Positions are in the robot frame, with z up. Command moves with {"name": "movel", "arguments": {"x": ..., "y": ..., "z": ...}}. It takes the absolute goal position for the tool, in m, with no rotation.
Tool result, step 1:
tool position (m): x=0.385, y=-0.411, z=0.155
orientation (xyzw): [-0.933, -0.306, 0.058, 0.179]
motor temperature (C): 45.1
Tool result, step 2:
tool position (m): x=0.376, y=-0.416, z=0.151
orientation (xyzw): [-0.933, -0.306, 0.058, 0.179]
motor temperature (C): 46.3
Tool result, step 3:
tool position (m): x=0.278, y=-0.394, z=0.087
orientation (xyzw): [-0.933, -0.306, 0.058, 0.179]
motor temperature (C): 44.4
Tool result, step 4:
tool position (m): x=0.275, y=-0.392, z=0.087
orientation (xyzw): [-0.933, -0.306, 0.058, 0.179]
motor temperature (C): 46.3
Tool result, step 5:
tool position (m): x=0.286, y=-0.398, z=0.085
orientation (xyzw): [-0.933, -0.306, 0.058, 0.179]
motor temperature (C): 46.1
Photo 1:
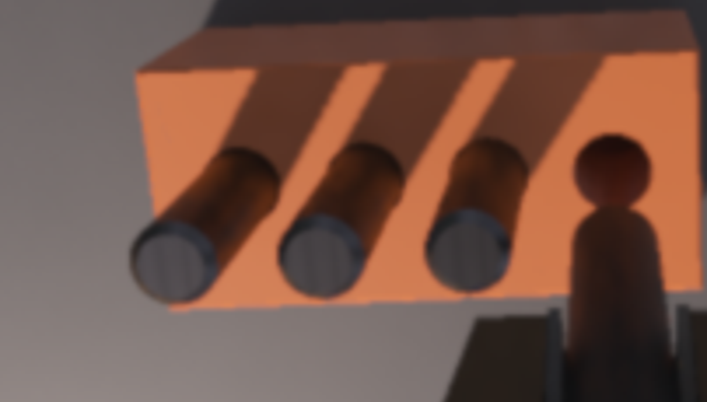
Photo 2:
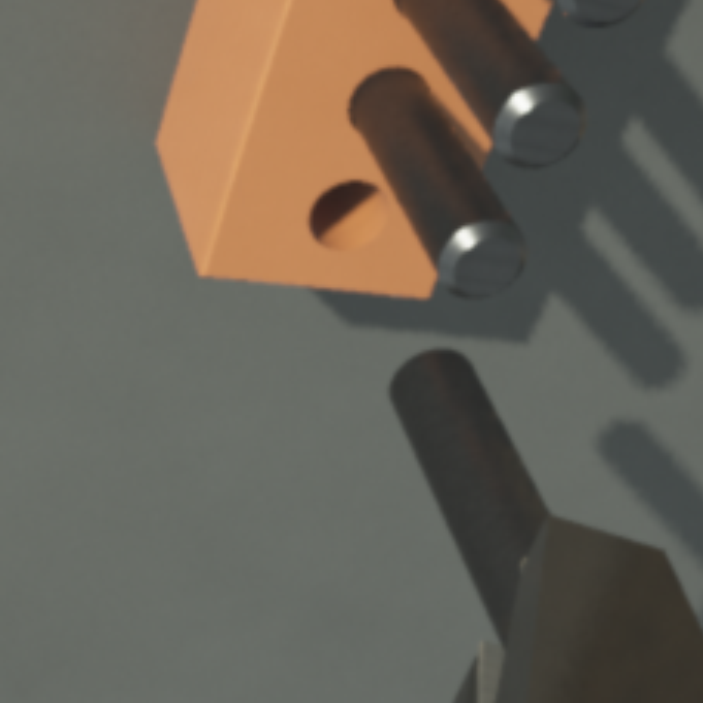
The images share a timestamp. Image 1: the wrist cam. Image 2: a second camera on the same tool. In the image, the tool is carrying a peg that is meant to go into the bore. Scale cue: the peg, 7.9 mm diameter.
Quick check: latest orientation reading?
[-0.933, -0.306, 0.058, 0.179]
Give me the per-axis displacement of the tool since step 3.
x=0.008, y=-0.004, z=-0.002
